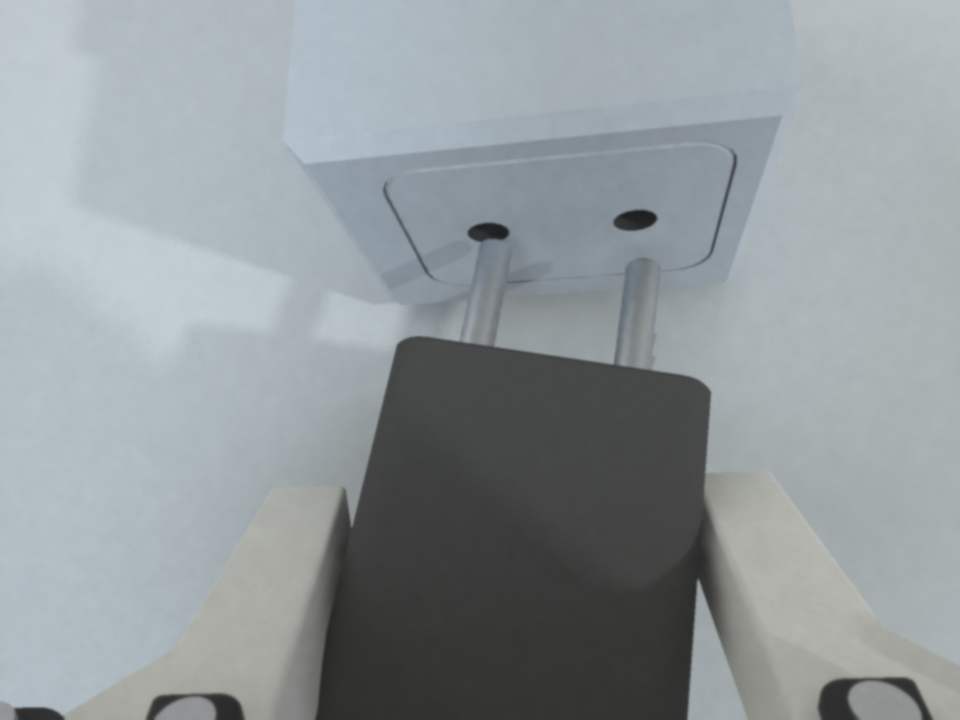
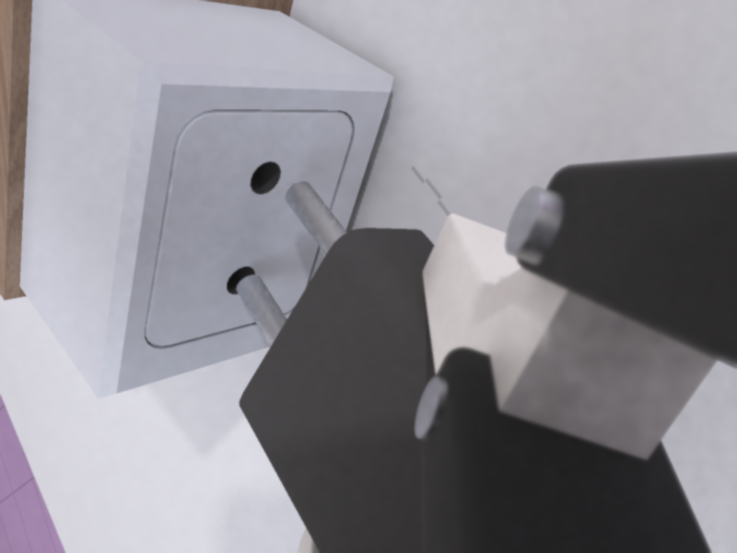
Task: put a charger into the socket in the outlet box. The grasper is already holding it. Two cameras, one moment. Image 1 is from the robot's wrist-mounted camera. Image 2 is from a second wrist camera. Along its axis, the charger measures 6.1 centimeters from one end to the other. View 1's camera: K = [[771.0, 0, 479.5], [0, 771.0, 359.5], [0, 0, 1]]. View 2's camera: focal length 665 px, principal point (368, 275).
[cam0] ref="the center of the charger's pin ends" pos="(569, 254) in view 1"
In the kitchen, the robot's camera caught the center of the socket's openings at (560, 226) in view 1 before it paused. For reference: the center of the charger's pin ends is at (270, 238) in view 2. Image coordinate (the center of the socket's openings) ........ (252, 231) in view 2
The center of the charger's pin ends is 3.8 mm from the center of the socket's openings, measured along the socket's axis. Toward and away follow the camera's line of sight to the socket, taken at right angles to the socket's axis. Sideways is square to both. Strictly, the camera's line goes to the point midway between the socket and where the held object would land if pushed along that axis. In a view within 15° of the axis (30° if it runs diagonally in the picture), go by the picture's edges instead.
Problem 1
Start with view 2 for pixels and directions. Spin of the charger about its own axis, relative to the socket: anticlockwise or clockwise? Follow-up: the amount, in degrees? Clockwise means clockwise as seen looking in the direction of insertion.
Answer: clockwise, 6°
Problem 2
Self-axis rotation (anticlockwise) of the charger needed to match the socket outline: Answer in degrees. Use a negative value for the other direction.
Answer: 6
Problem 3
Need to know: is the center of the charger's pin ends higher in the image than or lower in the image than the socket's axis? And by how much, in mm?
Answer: higher, 1.1 mm
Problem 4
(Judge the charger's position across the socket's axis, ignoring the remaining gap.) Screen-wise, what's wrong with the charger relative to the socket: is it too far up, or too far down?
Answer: It's too far up on the screen.
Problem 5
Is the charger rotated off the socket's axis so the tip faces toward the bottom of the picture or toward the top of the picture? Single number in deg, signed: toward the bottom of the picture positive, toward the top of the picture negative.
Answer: -11
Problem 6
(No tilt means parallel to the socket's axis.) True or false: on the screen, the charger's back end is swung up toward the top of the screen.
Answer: False
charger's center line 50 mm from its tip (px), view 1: (504, 665)
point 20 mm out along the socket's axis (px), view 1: (567, 373)
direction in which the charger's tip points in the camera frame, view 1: [0.18, -0.91, 0.38]
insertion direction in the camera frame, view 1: [-0.01, -0.95, 0.32]
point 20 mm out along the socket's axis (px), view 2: (332, 302)
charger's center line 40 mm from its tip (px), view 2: (415, 449)
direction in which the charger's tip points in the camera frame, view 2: [-0.53, -0.69, 0.49]
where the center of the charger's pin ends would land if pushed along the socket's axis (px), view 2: (256, 226)
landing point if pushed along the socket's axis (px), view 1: (568, 228)
